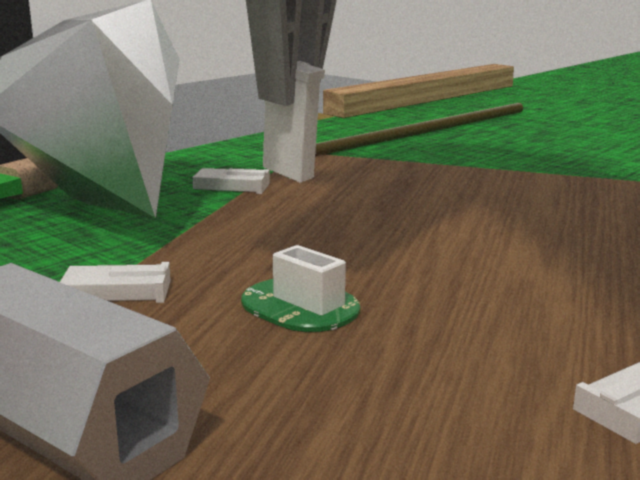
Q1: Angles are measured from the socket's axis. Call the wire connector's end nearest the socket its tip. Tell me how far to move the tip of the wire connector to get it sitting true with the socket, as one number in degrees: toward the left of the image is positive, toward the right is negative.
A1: -3.2°
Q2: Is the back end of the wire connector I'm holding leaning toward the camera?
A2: Yes.
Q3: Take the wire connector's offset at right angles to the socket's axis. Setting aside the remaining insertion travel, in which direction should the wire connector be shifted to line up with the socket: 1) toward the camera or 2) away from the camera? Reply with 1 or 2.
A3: 1
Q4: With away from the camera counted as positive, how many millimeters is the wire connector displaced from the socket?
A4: 2.7 mm
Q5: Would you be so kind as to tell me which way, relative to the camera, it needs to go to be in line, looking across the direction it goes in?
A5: Toward the camera
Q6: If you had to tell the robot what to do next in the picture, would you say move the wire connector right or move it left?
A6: I'd say move it right.
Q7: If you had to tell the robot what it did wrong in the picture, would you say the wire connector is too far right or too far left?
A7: I'd say it's too far left.
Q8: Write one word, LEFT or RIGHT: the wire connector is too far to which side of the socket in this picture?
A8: LEFT
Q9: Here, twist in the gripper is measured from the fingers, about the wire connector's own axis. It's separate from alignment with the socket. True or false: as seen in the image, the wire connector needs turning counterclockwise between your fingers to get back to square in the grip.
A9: True
